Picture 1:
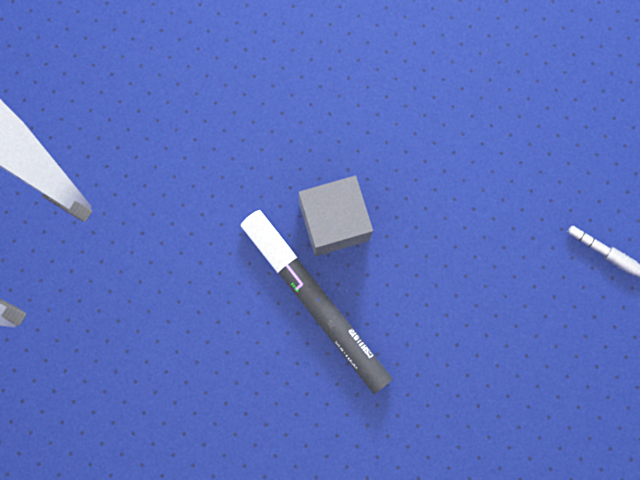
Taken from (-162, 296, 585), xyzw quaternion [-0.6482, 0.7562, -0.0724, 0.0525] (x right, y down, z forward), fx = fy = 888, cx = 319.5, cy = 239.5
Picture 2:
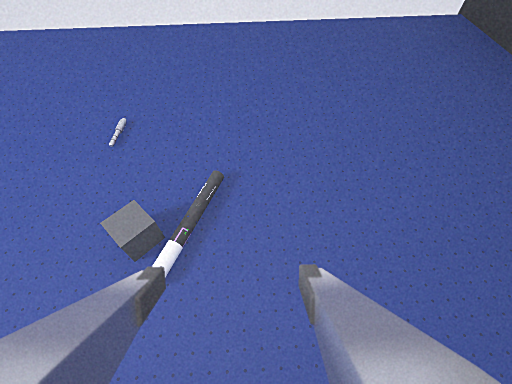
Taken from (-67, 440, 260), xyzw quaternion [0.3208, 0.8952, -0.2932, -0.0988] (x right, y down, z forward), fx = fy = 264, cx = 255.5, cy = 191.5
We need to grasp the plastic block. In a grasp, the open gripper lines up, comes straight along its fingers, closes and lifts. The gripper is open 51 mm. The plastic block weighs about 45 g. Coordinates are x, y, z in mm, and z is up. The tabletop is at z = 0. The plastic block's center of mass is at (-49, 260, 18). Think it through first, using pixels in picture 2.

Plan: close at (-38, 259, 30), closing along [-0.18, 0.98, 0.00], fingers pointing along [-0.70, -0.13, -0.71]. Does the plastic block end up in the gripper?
Open fingertips: (104, 216) and (134, 246)
Their height above the table: 30 mm
Way in: clear.
The fingers overlap it by 10 mm from their tips.
Width at the pads: 37 mm
Once gripped, the pads press on it head-on.
Weight: about 45 g
Center of mass: (134, 230)
The pads can hold that.
Answer: Yes.
